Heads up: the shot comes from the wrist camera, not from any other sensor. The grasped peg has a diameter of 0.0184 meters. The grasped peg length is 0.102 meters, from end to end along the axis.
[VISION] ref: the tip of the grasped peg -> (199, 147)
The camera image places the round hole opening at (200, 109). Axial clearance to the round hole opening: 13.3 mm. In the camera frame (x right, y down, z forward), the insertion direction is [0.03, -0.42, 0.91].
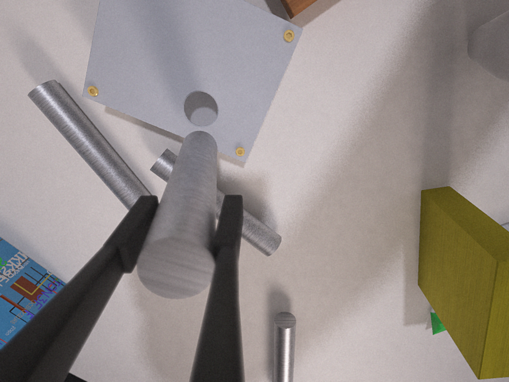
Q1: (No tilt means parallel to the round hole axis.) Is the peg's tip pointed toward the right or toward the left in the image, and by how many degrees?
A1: Toward the left, 7°

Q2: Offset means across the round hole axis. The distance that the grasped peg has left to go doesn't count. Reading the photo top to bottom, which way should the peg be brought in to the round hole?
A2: Toward the top

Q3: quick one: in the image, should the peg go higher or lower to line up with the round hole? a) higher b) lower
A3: a

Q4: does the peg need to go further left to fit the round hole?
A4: yes
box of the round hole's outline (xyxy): [183, 91, 217, 126]
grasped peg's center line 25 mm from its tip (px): (196, 163)
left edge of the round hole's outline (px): (183, 109)
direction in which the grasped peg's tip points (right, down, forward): [-0.10, -0.41, 0.91]
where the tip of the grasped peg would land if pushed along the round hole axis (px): (204, 140)
